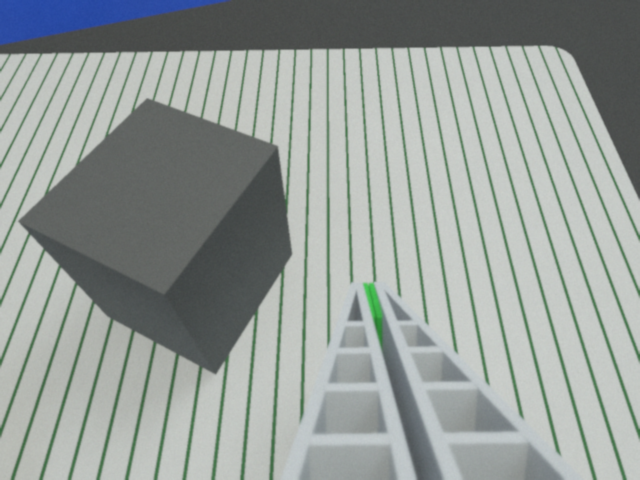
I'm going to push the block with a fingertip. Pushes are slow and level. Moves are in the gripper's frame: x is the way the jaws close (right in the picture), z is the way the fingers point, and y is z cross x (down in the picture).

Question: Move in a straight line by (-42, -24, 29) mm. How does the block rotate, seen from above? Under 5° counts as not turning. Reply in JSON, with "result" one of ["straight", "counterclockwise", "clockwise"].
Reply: {"result": "counterclockwise"}

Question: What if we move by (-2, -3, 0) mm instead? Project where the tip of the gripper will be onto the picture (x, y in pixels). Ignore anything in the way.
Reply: (358, 298)

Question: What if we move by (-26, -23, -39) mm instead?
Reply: (230, 282)
